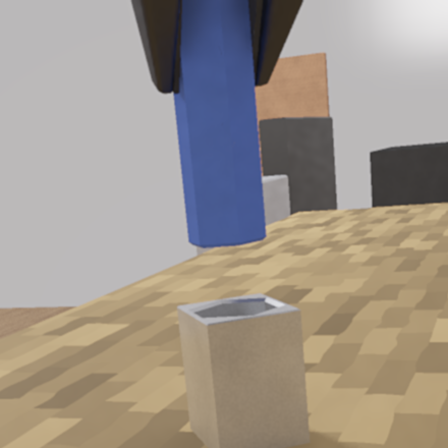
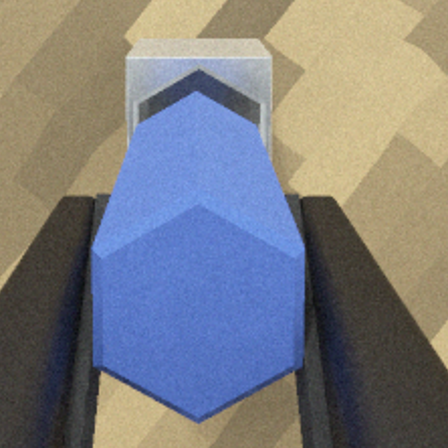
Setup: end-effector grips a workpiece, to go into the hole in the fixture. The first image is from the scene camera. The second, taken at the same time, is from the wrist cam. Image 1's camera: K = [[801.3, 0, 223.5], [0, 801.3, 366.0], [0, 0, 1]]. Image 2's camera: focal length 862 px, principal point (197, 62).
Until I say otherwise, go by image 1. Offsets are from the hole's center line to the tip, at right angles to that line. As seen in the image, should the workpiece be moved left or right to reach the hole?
Right

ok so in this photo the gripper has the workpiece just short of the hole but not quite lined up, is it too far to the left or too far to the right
too far to the left

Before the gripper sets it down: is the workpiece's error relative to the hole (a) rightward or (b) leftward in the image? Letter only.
b
